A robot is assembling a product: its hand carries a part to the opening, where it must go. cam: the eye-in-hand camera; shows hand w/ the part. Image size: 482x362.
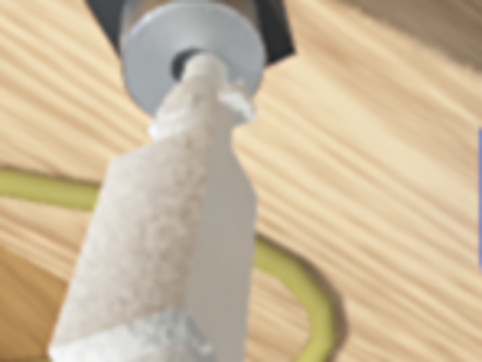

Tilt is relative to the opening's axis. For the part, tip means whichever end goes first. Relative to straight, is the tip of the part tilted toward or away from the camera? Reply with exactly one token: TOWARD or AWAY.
AWAY

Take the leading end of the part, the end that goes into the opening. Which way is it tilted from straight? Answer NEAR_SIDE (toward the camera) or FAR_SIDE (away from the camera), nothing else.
FAR_SIDE

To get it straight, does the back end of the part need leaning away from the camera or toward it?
Away from the camera

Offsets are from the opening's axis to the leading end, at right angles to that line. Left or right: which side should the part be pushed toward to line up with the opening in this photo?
left

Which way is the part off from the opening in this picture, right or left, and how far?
Right, 1.5 mm

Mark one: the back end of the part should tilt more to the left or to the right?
right

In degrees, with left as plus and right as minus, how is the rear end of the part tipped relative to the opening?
+6.9°
